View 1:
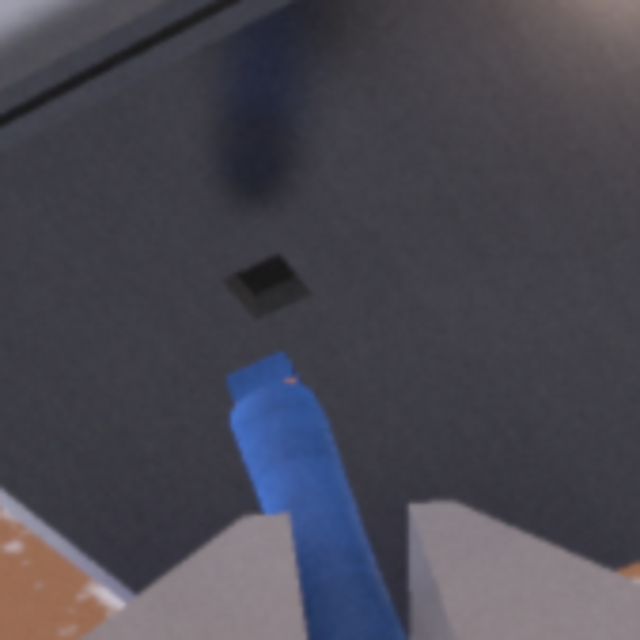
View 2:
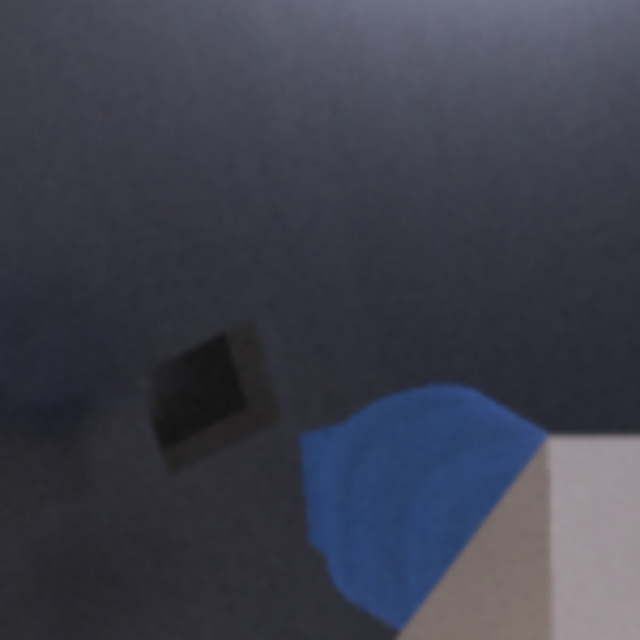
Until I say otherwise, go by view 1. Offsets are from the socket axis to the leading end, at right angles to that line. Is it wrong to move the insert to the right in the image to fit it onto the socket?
No
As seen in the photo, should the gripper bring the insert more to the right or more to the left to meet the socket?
It should bring it more to the right.
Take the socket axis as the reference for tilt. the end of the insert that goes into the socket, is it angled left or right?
left
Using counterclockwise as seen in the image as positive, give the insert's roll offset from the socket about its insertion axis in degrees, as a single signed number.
-11
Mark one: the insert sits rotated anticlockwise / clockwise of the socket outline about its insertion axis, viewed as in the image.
clockwise
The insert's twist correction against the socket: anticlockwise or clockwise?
The twist correction is anticlockwise.
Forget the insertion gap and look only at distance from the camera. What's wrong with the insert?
Too close to the camera.
